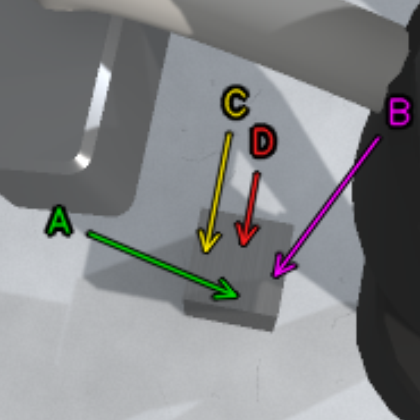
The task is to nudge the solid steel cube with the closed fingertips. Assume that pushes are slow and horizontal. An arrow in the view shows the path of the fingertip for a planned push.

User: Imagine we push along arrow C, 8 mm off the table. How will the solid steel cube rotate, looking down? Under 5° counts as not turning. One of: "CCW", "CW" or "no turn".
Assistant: CCW
